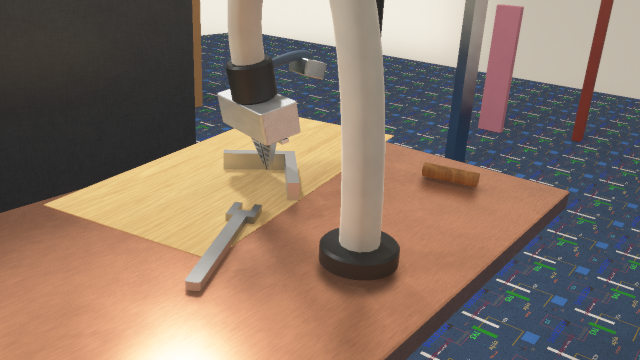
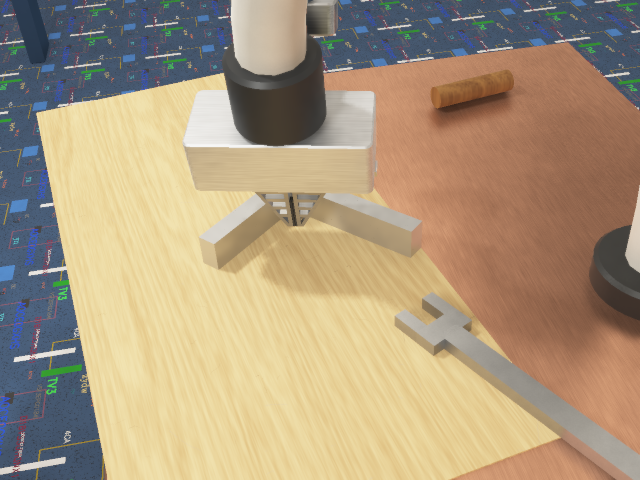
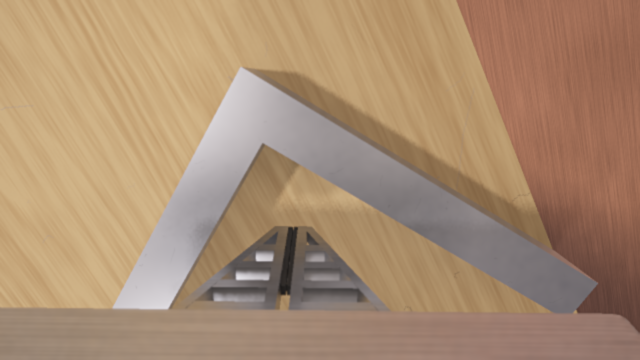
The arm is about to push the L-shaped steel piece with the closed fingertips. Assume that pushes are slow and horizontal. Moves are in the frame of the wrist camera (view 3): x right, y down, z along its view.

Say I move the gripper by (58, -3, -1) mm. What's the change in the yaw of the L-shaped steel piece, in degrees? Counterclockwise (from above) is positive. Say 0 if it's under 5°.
8

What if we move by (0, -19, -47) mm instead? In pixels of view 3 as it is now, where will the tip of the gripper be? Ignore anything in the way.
(280, 175)

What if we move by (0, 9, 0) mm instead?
(293, 257)
